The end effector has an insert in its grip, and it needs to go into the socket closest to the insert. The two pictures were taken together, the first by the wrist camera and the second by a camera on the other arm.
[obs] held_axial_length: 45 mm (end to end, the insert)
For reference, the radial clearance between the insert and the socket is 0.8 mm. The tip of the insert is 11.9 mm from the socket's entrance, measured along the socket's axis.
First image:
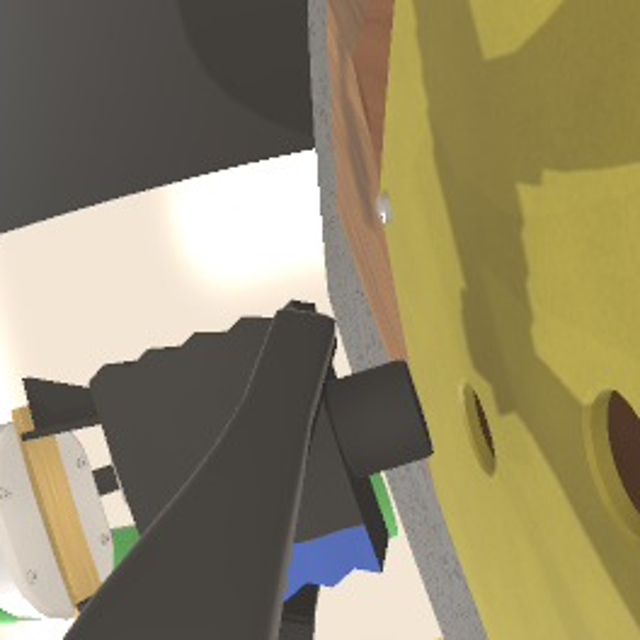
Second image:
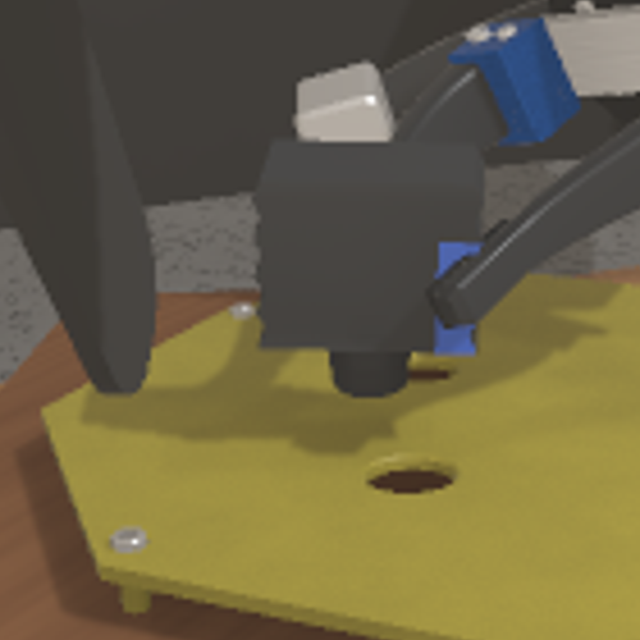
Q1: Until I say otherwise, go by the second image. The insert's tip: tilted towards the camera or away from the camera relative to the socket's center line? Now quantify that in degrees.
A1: Away, 12°

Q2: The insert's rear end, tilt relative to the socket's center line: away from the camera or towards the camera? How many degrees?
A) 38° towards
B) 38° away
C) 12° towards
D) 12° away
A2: C

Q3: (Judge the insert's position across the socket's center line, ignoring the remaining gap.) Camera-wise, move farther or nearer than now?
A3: Nearer

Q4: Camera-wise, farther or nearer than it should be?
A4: Farther

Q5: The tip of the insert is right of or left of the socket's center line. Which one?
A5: Left

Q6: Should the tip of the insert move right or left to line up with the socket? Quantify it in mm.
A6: Right, 7 mm

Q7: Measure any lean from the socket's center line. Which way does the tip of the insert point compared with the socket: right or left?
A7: Left
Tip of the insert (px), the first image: [418, 406]
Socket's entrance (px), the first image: [476, 427]
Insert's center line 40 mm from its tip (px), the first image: [176, 481]
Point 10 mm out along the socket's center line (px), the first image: [422, 443]
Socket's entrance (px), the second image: [410, 473]
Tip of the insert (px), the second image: [370, 378]
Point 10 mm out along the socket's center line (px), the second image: [409, 422]
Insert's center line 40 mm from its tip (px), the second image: [370, 186]
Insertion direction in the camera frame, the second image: [-0.01, 0.88, 0.47]
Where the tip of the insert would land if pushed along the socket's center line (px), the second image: [372, 436]
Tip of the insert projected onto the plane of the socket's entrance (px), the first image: [493, 385]
